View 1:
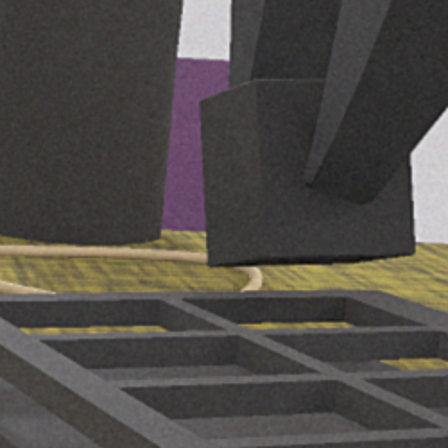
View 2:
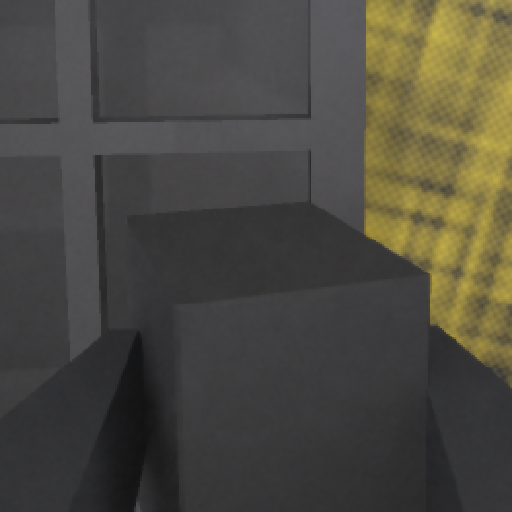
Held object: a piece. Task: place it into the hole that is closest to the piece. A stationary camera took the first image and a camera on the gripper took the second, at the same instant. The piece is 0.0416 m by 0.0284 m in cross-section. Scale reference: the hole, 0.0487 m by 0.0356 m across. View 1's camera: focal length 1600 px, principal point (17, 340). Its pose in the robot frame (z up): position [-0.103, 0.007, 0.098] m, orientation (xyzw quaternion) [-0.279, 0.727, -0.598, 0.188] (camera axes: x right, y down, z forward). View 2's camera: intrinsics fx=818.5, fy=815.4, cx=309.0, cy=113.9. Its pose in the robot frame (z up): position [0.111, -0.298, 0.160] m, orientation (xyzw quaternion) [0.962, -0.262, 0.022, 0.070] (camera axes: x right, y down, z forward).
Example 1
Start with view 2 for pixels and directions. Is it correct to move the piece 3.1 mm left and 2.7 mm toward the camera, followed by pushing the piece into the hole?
Not yet. Swing the piece's back end 14° left and 3° away from the camera, pivoting on its leading end. Then make that move, and push it straight in.
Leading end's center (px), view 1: (310, 261)
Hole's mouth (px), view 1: (300, 312)
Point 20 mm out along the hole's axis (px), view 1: (308, 230)
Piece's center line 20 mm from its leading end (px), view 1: (306, 180)
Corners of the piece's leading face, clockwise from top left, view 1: (210, 267), (265, 258), (413, 255), (350, 264)
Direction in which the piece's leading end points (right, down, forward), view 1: [0.05, 1.00, -0.02]
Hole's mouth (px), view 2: (207, 294)
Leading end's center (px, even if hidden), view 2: (222, 338)
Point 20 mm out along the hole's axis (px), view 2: (201, 341)
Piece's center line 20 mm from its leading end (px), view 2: (257, 392)
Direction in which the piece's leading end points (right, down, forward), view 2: [-0.33, -0.10, 0.94]
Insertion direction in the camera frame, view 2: [-0.08, -0.12, 0.99]
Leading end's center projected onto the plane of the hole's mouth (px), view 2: (224, 311)
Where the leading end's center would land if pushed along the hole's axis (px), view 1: (305, 309)
